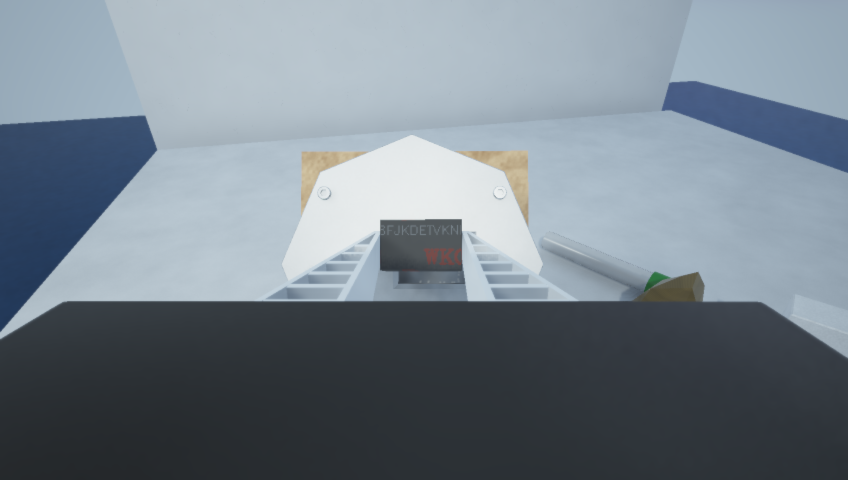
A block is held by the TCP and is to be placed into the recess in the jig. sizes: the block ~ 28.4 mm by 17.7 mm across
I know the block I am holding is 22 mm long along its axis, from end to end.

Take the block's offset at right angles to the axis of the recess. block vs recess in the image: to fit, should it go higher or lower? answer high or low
low

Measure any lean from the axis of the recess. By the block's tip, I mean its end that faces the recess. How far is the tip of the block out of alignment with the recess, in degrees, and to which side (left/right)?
3 degrees, right

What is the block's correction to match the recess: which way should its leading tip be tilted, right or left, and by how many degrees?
Left, 3 degrees

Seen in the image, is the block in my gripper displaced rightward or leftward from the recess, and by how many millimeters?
Leftward, 4.2 mm

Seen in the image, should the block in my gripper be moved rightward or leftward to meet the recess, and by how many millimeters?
Rightward, 4.2 mm
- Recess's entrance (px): (434, 260)
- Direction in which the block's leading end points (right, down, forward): [0.06, 0.07, 1.00]

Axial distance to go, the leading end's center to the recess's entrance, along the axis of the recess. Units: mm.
Can't tell exactly from nearly end-on: roughly 0 to 12 mm. A side view would settle it.
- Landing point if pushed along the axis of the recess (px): (424, 249)
